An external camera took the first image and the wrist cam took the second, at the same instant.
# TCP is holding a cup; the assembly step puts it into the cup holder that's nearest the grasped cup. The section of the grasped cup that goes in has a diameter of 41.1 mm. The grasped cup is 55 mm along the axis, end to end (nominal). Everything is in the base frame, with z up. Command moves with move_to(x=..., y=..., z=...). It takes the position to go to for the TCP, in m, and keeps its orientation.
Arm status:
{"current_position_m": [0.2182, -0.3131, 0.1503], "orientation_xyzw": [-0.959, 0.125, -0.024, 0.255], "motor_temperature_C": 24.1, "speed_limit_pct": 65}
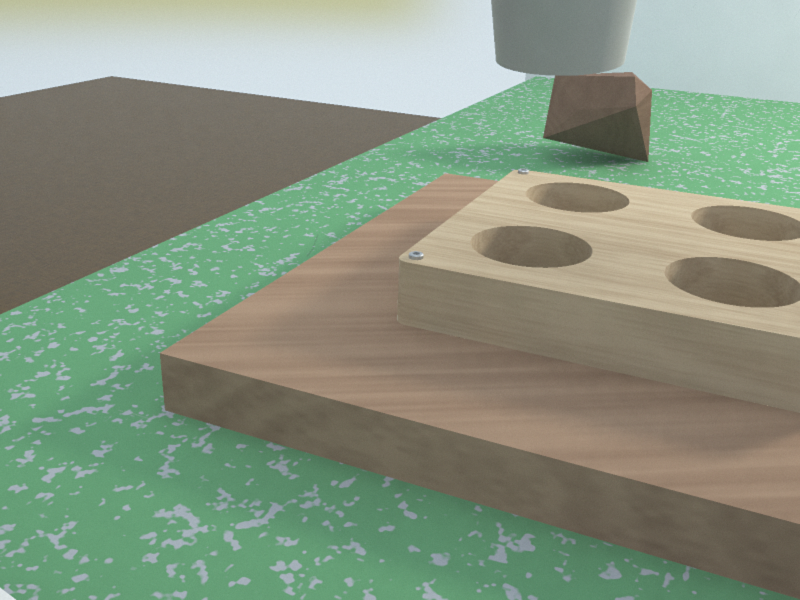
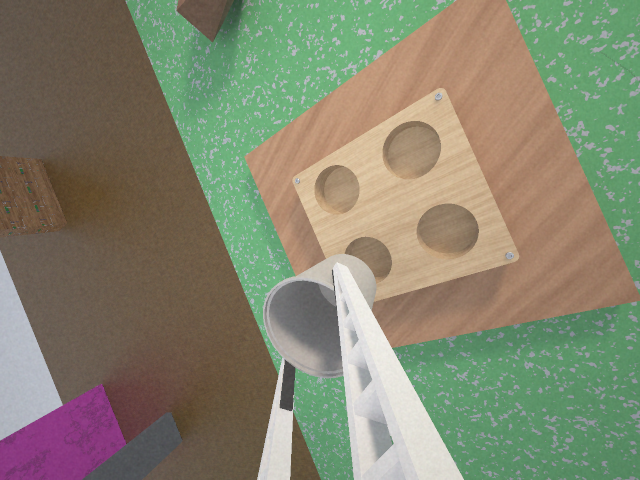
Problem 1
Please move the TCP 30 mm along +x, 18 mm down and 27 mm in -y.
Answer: move_to(x=0.2482, y=-0.3401, z=0.1323)
